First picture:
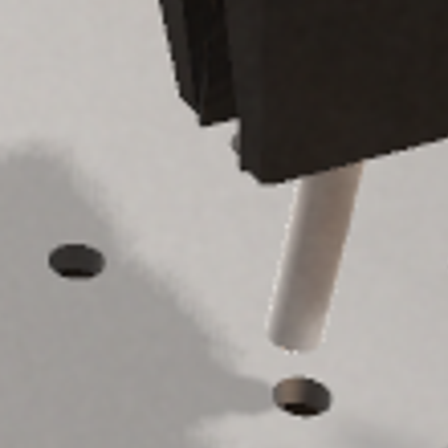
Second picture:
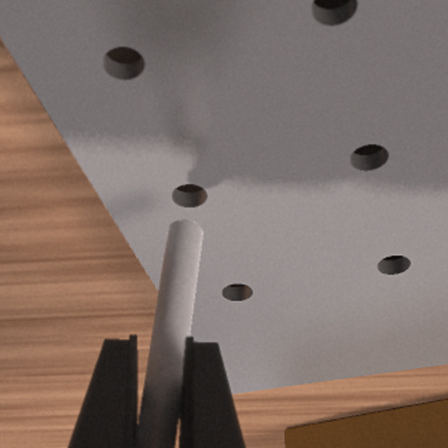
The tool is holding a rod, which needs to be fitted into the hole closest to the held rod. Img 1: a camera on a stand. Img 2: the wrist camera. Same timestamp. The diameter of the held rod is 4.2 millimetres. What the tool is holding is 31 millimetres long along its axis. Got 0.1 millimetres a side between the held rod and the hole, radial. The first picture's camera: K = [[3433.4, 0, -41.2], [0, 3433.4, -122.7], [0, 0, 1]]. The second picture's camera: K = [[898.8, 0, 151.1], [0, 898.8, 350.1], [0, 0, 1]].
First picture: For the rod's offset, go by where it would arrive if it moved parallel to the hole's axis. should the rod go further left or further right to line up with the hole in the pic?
further right
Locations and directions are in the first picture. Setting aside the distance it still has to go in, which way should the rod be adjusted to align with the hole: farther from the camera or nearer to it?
Farther
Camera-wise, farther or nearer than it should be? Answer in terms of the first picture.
Nearer
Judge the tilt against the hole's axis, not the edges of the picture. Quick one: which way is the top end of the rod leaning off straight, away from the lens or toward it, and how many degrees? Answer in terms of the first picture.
Toward the lens, 4°
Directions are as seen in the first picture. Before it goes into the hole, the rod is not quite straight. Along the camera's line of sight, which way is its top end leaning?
Toward the camera
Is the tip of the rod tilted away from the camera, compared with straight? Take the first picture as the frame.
Yes
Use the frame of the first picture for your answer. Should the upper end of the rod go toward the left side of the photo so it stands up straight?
Yes
